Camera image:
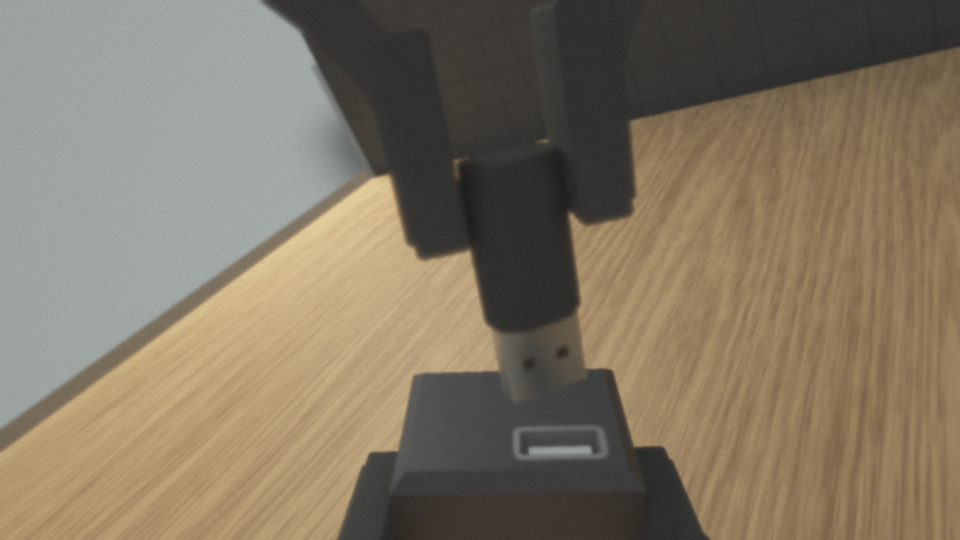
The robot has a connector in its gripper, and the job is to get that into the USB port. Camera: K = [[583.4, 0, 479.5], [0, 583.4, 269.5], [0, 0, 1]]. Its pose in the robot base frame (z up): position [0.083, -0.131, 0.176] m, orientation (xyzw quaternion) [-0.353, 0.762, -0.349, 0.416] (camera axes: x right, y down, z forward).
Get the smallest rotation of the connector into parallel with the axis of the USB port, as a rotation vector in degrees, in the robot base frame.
[4, -9, -2]
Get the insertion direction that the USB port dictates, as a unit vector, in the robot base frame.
[0.18, 0.29, -0.94]
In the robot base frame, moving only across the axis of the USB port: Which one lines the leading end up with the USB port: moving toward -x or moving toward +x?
-x
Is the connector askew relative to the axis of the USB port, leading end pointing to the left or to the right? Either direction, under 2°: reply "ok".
Right
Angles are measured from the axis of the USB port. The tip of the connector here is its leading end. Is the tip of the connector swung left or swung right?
It's swung right.
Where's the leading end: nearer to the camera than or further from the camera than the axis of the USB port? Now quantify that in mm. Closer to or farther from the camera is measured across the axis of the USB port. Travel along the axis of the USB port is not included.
Further, 0.5 mm
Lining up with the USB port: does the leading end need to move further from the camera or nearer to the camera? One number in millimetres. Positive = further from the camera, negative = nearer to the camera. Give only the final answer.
-0.5
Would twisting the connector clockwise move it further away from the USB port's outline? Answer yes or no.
No
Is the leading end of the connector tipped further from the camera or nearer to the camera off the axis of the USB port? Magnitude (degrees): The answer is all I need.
Nearer, 6°
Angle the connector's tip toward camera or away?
away
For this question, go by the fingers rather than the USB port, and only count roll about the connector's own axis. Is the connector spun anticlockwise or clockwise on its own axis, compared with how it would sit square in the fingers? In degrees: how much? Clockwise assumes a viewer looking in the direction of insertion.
Anticlockwise, 12°
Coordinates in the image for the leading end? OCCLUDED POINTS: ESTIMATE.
(544, 384)
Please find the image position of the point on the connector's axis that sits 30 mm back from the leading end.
(512, 190)
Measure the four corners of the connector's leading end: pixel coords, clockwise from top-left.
(502, 390), (573, 364), (587, 378), (513, 405)
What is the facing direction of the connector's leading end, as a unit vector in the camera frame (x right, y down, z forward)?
[0.18, 0.91, 0.37]
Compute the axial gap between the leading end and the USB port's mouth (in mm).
11.1 mm
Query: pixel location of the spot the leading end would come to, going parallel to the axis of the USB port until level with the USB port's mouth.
(544, 439)
